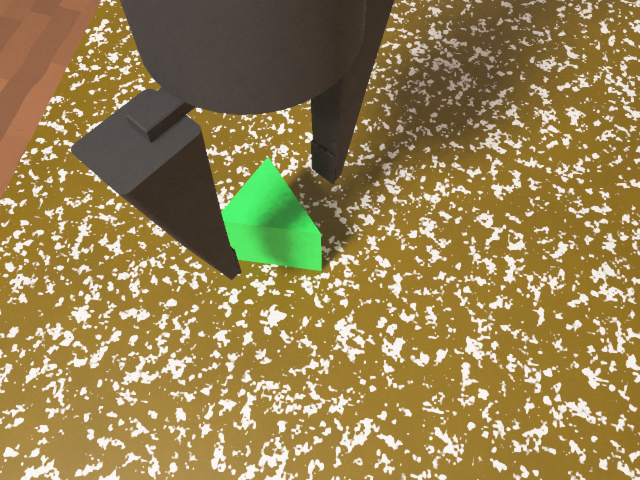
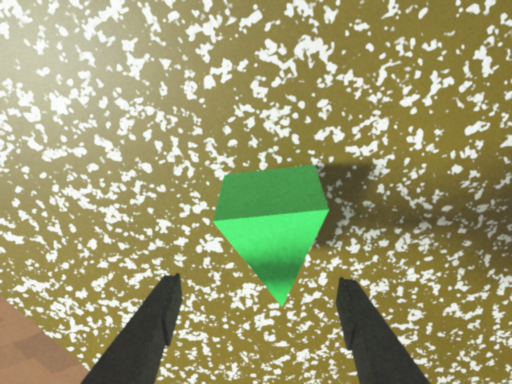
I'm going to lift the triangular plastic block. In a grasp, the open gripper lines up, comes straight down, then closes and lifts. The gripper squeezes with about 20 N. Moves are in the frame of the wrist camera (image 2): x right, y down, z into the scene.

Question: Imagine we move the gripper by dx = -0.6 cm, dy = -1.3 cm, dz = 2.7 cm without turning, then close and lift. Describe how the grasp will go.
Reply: It's held firmly, and lifts cleanly.

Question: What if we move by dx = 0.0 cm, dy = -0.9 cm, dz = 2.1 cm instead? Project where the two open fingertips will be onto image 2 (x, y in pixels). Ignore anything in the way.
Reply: [190, 255] and [326, 258]

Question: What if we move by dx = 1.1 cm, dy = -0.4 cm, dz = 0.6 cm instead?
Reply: [211, 273] and [360, 276]
